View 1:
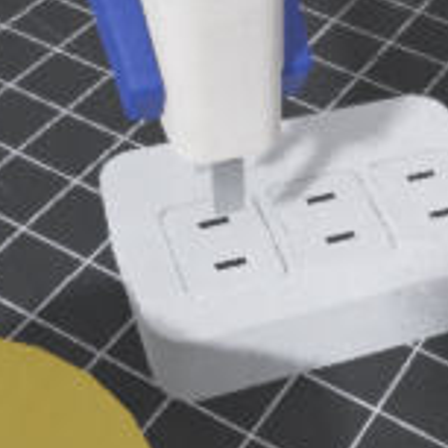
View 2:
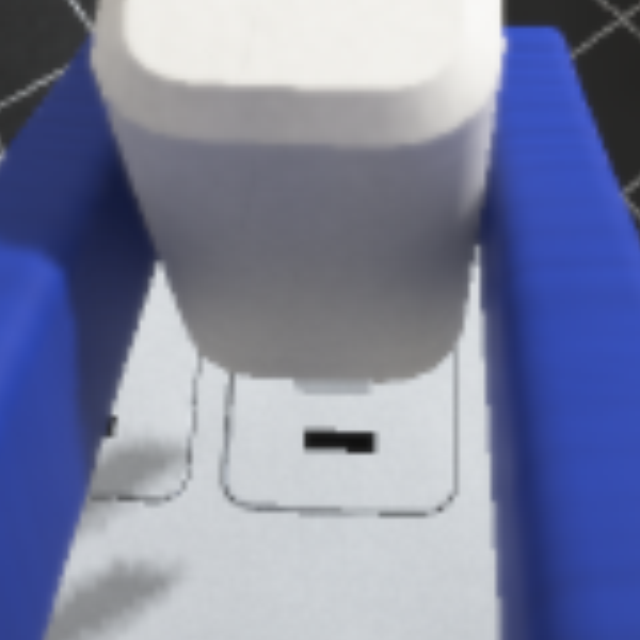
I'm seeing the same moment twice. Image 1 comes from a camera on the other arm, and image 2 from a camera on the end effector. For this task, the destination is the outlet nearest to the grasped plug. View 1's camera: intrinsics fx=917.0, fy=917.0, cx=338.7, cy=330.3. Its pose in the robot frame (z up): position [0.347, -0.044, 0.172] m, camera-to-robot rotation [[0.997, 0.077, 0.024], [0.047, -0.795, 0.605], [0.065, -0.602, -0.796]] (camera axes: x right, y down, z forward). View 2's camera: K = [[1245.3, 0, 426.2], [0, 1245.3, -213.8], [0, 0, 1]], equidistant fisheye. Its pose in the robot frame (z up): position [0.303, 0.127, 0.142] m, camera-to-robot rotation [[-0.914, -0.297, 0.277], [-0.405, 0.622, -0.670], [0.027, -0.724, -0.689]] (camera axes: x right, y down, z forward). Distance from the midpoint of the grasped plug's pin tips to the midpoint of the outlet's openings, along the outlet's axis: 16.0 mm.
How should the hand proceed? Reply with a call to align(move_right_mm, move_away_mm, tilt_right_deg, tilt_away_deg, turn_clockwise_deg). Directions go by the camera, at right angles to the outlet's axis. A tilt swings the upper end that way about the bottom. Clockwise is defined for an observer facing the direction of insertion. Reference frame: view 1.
align(0.0, 0.2, 0, 0, 0)
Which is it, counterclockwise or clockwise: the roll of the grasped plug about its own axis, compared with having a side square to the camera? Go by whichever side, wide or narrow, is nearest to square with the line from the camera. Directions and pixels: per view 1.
Counterclockwise
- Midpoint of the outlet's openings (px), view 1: (222, 242)
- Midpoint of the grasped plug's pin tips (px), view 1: (219, 190)
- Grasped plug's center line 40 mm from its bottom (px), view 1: (210, 20)
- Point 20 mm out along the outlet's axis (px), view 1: (218, 175)
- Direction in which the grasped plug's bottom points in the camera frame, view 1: [-0.07, 0.60, 0.80]
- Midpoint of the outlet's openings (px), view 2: (342, 381)
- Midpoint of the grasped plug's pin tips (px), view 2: (336, 320)
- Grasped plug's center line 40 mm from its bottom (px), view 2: (315, 74)
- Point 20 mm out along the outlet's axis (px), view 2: (334, 305)
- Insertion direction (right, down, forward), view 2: [-0.03, 0.72, 0.69]
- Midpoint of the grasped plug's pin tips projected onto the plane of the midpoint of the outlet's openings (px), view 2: (342, 379)
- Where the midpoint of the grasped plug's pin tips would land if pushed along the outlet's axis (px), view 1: (222, 243)
